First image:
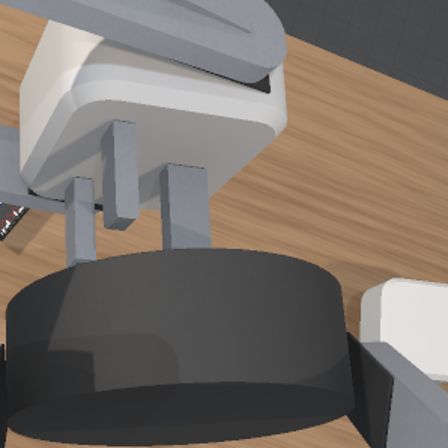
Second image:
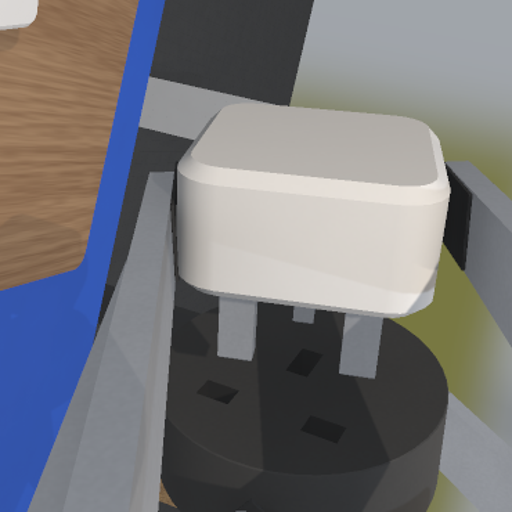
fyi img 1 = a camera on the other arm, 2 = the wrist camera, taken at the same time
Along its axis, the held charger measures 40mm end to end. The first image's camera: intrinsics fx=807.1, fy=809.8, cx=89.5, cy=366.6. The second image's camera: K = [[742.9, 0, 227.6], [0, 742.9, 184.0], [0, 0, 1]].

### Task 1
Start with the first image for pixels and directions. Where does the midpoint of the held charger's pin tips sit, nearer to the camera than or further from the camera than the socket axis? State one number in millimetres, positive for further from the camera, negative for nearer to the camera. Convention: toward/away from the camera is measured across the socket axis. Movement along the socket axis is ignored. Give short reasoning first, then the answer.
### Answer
The first image: leading end at [149, 252], socket at [144, 311]
The second image: leading end at [300, 333], socket at [289, 382]
Let g be the gap along the axis, d the offset away from the first image's camera, and s the offset to the right in the first image
s ≈ 1.6 mm
In the first image it looks 10.7 mm out along the axis: 0.95 g - 0.3 d = 10.7
In the second image it looks 1.8 mm across the axis (right is positive): -0.88 d + 0.47 s = 1.8
Solving: g = 10.9 mm, d = -1.2 mm
=> -1.2
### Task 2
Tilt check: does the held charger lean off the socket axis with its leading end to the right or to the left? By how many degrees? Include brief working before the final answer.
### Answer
Leading end at [149, 252]
30 mm back along its center line: [143, 100]
If it were straight, that would be at [140, 103]
The difference has a component of 2.4 px to the right
At about 5.31 px/mm, that's 2.4 / 5.31 = 0.5 mm
Its rear end leans asin(0.5 / 30) = 1° that way, so its leading end points to the left
=> Left, 1°
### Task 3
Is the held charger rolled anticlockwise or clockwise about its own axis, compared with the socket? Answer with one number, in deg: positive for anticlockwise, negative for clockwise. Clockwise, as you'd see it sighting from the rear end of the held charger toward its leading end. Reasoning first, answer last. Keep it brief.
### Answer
Across its leading end, its midline runs from [89, 246] to [207, 257]
Matched to the socket, that would run from [85, 253] to [213, 250]
So it's rolled about 18° anticlockwise
=> +18
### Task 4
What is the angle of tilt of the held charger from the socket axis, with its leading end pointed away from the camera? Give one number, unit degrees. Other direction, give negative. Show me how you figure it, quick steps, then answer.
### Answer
Leading end at [149, 252]
30 mm back along its center line: [143, 100]
If it were straight, that would be at [140, 103]
The difference has a component of 2.8 px nearer to the camera
At about 2.95 px/mm, that's 2.8 / 2.95 = 0.9 mm
Its rear end leans asin(0.9 / 30) = 2° that way, so its leading end points further from the camera
=> +2
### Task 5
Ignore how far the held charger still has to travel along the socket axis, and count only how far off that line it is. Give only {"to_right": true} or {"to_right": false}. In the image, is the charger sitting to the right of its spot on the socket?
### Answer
{"to_right": true}
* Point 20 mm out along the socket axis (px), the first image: [138, 208]
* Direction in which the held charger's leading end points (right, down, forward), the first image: [0.02, 0.98, -0.21]
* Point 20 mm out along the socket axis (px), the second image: [293, 294]
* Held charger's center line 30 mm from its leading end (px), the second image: [313, 191]
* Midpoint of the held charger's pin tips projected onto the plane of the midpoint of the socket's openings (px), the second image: [298, 380]
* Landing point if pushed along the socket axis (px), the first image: [152, 309]
